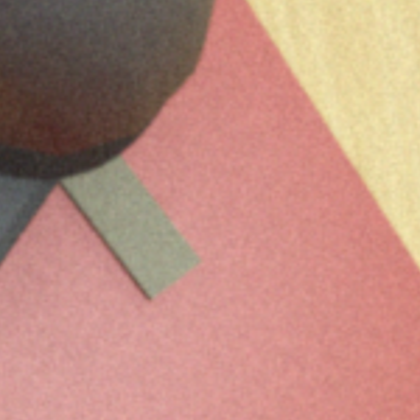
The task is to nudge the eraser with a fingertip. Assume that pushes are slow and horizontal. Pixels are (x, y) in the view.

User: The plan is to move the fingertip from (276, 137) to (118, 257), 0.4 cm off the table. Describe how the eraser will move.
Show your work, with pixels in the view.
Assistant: In the view, it goes mostly left.
The center of mass is at (127, 219).
The push's line passes below the center of mass.
Pushing left, below the center of mass, turns it clockwise.
Answer: It slides, and turns clockwise by about 45° (seen from above).
